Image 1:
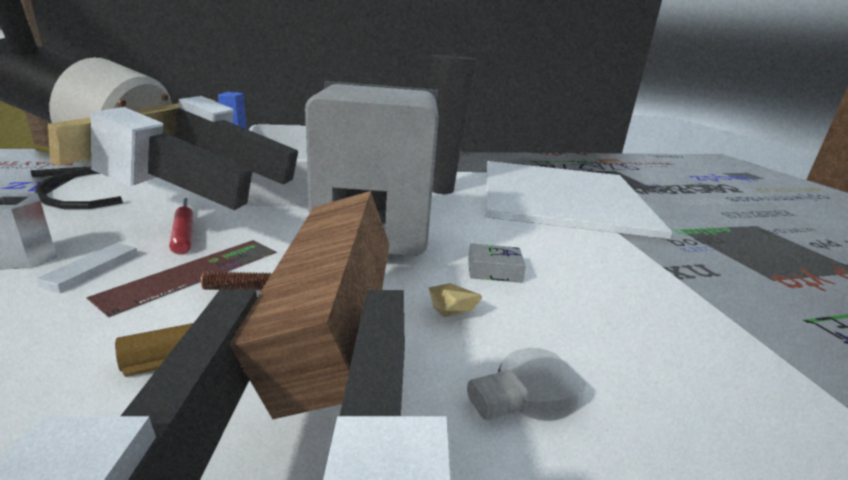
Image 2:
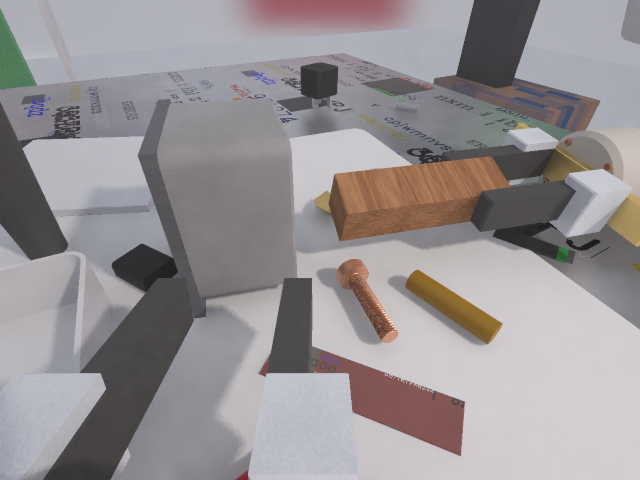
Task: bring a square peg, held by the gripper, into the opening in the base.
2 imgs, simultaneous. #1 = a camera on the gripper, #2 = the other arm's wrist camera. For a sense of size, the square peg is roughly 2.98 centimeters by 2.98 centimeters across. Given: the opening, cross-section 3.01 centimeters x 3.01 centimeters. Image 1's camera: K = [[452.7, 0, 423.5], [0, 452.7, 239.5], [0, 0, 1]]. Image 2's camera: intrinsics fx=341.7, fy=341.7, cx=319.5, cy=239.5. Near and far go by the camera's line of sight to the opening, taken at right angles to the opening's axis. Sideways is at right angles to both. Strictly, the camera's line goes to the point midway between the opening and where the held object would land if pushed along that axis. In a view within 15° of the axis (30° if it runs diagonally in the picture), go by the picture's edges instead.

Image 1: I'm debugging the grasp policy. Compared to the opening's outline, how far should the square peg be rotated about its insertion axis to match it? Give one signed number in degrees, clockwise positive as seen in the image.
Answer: 20°
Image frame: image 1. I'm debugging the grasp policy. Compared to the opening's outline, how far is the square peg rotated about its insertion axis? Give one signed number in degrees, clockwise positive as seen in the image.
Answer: -20°
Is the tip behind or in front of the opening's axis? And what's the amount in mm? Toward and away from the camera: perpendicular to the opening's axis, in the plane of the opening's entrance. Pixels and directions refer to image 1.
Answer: 6.3 mm in front
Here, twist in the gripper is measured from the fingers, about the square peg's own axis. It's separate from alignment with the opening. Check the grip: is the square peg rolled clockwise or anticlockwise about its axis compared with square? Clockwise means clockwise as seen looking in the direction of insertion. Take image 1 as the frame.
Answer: anticlockwise
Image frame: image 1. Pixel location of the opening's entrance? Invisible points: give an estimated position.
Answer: (359, 215)
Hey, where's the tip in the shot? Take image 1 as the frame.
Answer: (352, 225)
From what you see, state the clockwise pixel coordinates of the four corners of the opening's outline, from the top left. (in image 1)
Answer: (333, 188), (387, 191), (384, 240), (333, 237)
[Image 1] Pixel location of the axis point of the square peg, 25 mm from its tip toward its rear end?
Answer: (344, 247)
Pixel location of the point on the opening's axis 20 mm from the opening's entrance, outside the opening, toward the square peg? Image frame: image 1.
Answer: (354, 228)
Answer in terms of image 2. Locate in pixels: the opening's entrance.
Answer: (287, 224)
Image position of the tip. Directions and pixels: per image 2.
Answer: (336, 208)
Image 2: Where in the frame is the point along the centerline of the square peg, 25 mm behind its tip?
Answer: (374, 203)
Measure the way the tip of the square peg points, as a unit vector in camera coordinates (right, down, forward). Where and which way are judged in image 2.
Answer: [-0.97, 0.14, -0.20]
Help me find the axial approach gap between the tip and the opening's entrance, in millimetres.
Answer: 30.8
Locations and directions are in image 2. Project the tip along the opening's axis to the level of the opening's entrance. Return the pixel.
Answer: (287, 215)
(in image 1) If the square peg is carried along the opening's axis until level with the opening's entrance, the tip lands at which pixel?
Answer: (360, 204)
